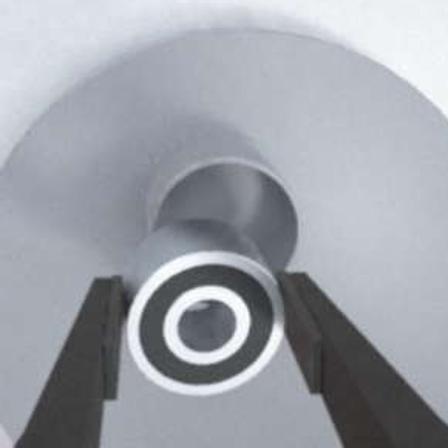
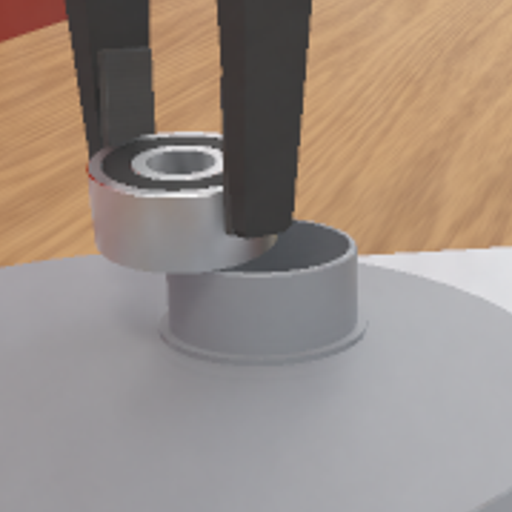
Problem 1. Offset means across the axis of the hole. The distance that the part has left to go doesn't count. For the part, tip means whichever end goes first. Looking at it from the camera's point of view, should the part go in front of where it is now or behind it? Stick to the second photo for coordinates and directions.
behind
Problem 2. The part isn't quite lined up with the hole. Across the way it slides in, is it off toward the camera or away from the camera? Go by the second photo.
toward
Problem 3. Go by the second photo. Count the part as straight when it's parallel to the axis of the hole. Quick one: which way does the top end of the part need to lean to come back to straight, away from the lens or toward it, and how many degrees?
Away from the lens, 6°
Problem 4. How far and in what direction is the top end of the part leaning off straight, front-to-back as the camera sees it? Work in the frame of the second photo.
6° toward the camera
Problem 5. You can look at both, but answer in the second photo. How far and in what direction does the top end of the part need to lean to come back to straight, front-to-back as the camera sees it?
6° away from the camera
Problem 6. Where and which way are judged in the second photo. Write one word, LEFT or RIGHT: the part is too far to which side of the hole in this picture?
LEFT
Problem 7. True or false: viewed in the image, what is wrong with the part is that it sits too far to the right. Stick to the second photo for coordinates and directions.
False
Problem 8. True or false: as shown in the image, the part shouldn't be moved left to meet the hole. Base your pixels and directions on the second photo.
True
